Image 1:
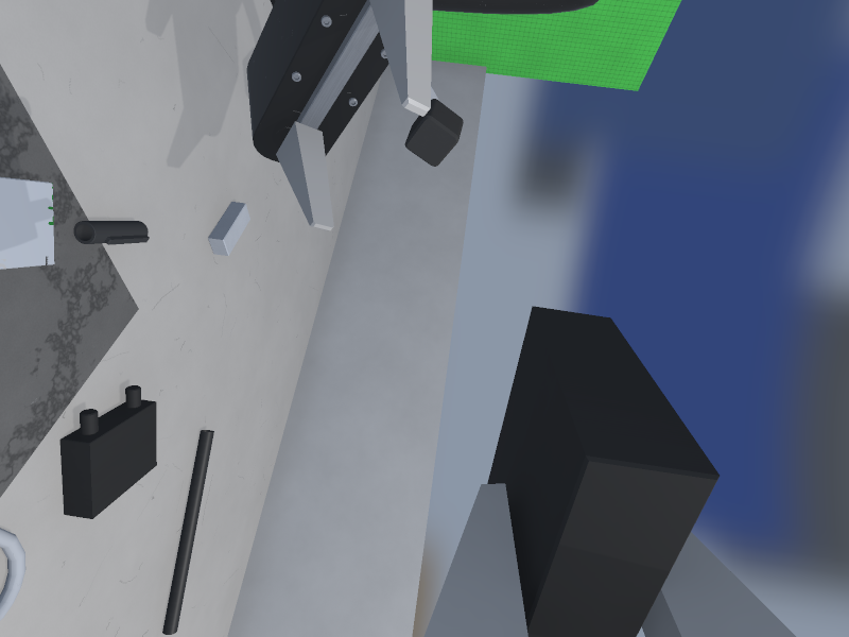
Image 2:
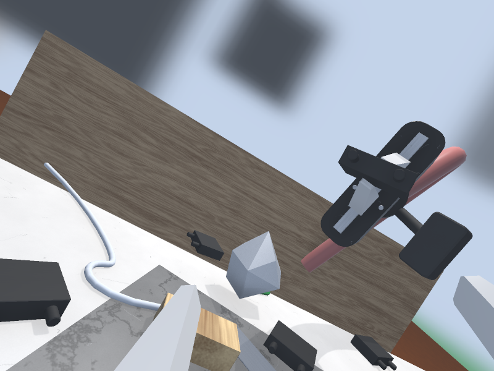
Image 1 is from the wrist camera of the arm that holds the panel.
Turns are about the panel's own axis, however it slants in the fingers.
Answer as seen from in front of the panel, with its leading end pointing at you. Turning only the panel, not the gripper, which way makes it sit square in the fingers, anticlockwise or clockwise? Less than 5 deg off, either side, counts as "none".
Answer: Clockwise

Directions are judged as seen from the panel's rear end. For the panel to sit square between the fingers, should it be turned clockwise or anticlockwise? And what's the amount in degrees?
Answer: 12 deg anticlockwise
